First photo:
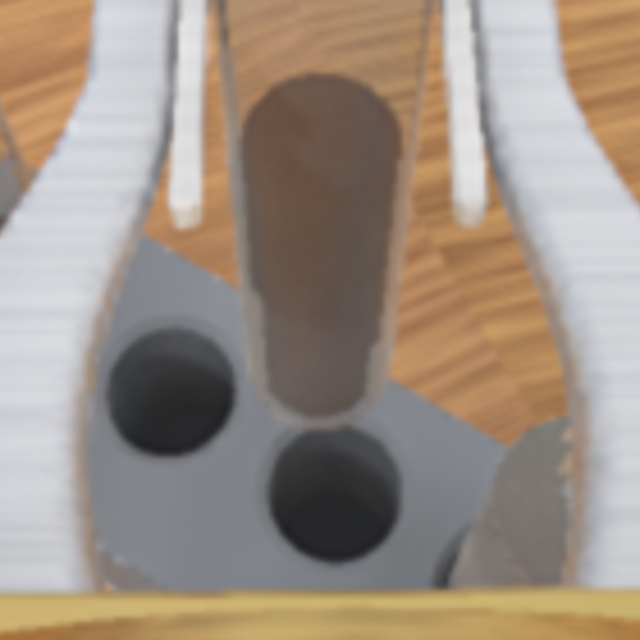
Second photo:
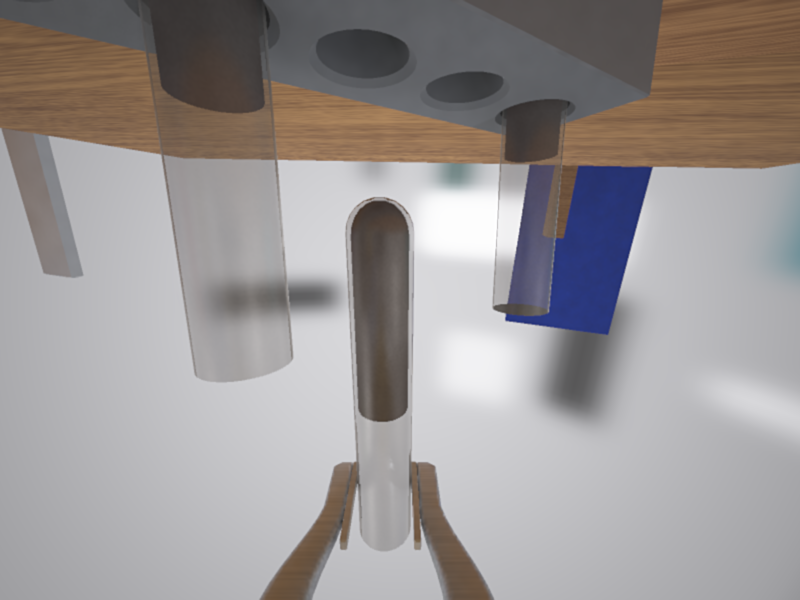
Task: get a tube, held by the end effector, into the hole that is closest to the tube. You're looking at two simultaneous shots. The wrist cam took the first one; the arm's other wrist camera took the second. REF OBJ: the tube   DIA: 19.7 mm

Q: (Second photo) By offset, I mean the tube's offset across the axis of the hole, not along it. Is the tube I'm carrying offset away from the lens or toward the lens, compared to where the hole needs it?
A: It's offset away from the lens.
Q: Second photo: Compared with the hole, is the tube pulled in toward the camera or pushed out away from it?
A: Pushed out
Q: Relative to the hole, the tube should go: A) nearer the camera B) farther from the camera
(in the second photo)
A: A
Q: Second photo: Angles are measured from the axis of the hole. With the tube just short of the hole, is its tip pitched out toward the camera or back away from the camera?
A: Out toward the camera
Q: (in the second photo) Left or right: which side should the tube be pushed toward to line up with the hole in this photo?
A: left
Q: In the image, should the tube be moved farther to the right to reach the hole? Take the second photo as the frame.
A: No
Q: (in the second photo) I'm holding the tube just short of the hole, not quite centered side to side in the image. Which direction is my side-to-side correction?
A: Leftward.
